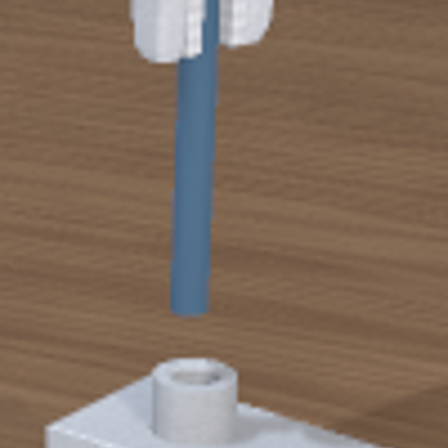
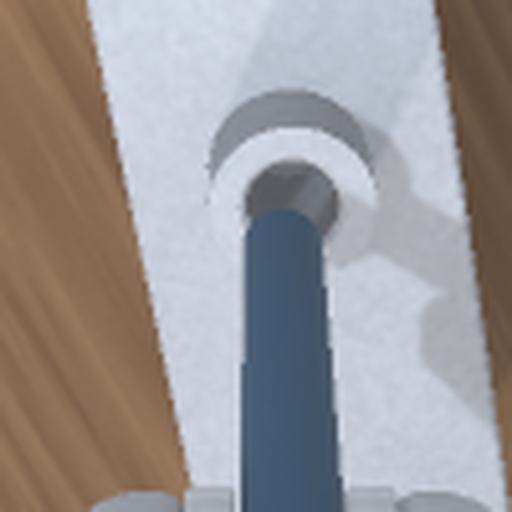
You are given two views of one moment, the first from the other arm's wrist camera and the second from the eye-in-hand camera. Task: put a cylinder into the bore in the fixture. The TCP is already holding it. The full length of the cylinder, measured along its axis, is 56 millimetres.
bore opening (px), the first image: [195, 374]
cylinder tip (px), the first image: [189, 309]
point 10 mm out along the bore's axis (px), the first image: [199, 295]
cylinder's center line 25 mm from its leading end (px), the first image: [196, 102]
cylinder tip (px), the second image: [282, 246]
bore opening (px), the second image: [292, 207]
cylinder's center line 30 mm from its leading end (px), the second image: [292, 501]
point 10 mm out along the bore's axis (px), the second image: [297, 272]
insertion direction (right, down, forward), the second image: [0.01, -0.43, 0.90]
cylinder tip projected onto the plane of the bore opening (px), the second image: [279, 193]
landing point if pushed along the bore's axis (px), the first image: [185, 374]
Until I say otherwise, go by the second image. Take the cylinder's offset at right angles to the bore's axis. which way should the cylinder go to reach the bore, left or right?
right
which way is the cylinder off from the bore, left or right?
left
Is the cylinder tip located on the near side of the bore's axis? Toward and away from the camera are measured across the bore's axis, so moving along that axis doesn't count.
yes
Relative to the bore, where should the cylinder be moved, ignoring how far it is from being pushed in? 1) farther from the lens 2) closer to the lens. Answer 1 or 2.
1
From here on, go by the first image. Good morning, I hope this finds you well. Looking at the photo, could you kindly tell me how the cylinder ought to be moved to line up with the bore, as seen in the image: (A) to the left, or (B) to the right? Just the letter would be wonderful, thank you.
B
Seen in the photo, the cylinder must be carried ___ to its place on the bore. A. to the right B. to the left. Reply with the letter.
A
